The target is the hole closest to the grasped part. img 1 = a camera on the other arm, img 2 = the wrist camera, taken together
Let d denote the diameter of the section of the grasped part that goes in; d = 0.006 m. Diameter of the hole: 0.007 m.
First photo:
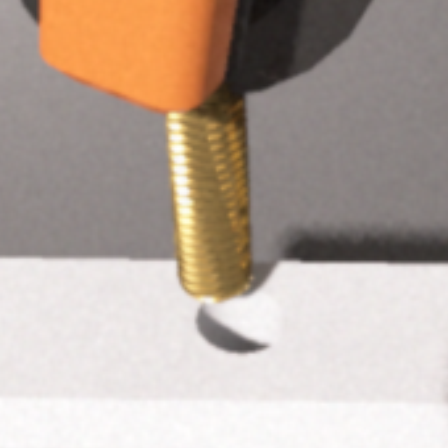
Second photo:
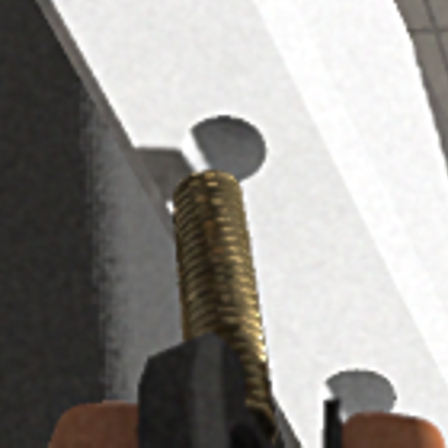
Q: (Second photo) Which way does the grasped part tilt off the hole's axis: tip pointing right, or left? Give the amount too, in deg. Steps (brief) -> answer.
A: Tip at (207,196)
20 mm back along its center line: (231,404)
If it were straight, that would be at (193,404)
The difference has a component of 38.0 px right
At about 14.6 px/mm, that's 38.0 / 14.6 = 2.6 mm
Its tail end leans asin(2.6 / 20) = 7° that way, so its tip points left
Answer: 7° left

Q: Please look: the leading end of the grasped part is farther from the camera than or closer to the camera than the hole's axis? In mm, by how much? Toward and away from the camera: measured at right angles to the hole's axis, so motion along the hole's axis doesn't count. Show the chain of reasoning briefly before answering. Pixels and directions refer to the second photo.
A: The second photo: tip at (207,196), hole at (224,150)
The first photo: tip at (215,275), hole at (240,320)
Let g be the gap along the axis, d the offset away from the second photo's camera, and s the offset to the right in the second photo
s ≈ -1.1 mm
In the second photo it looks 3.6 mm out along the axis: 0.65 g + 0.76 d + 0.01 s = 3.6
In the first photo it looks -2.1 mm across the axis (right is positive): -0.91 d - 0.41 s = -2.1
Solving: g = 2.3 mm, d = 2.8 mm
Answer: 2.8 mm farther

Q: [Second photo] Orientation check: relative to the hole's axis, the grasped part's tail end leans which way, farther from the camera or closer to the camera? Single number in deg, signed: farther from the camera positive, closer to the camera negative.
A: 0

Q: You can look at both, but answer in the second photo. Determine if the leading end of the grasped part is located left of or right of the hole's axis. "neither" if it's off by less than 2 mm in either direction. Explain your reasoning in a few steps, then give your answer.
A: Tip at (207,196), hole at (224,150)
Gap along the axis ≈ 2.3 mm
Pushed straight in, it lands at (208,177)
Its miss has a component of 13.8 px left
Scale that way ≈ 12.15 px/mm
Offset = 13.8 / 12.15 = 1.1 mm
Answer: neither

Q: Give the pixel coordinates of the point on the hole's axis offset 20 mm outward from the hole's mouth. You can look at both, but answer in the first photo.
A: (248,93)

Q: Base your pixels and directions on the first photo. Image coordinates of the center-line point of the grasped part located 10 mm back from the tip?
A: (209,176)

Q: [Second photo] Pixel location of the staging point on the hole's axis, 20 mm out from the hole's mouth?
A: (213,347)

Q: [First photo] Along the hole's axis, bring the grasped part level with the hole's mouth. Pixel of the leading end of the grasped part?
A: (214,298)
